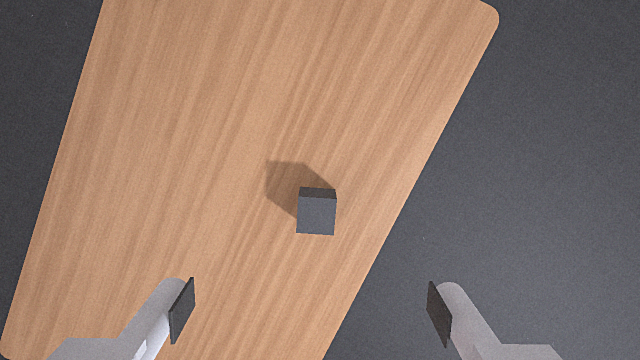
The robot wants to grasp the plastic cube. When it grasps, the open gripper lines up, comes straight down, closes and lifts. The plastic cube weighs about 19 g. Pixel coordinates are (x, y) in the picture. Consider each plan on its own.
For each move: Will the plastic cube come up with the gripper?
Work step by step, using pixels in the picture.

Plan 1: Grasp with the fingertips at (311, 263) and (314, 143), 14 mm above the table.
Way in: clear.
The fingers overlap it by 14 mm from their tips.
Width at the pads: 27 mm
Once gripped, the pads press on it head-on.
Weight: about 19 g
Center of mass: (316, 210), 3 mm horizontally from the middle of where it's gripped
The pads can hold that.
Answer: Yes.

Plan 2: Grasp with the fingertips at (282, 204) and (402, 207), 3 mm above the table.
Way in: clear.
The fingers overlap it by 25 mm from their tips.
Width at the pads: 27 mm
Once gripped, the pads press on it head-on.
Weight: about 19 g
Center of mass: (316, 210), 1 mm horizontally from the middle of where it's gripped
The pads can hold that.
Answer: Yes.

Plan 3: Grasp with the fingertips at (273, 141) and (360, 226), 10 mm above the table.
Way in: clear.
The fingers overlap it by 17 mm from their tips.
They meet a corner or a slope.
That's too steep for friction to hold.
Answer: No.

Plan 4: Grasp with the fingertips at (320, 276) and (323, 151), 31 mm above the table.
Way in: clear.
Between the pads: nothing. They close 3 mm short of it.
Answer: No.

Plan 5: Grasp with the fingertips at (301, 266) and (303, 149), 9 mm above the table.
Way in: clear.
The fingers overlap it by 19 mm from their tips.
Width at the pads: 27 mm
Once gripped, the pads press on it head-on.
Weight: about 19 g
Center of mass: (316, 210), 11 mm horizontally from the middle of where it's gripped
The pads can hold that.
Answer: Yes.
